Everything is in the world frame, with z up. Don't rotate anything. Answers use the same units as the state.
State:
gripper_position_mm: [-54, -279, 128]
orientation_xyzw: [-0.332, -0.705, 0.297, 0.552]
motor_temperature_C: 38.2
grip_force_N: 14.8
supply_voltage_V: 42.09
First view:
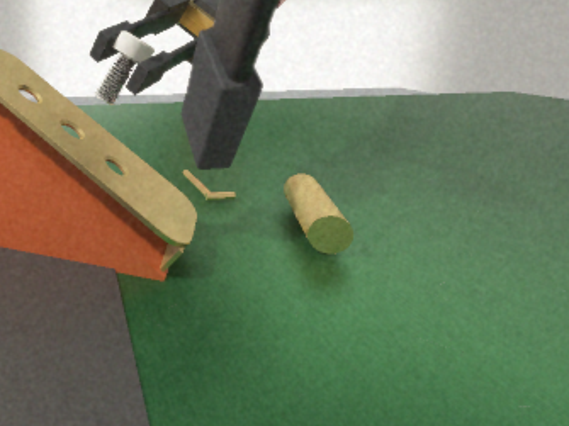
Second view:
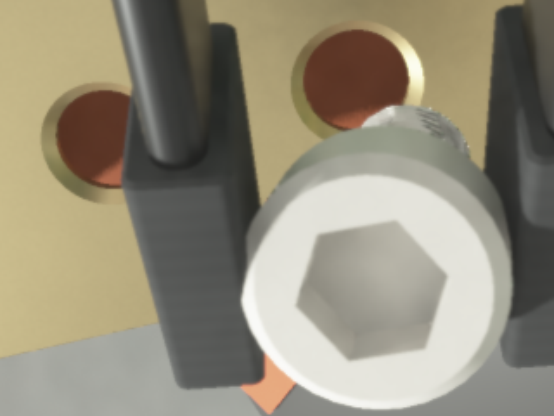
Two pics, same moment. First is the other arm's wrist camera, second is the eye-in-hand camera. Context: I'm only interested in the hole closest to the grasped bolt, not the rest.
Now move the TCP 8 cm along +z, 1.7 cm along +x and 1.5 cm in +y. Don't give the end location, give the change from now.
[17, 15, 80]
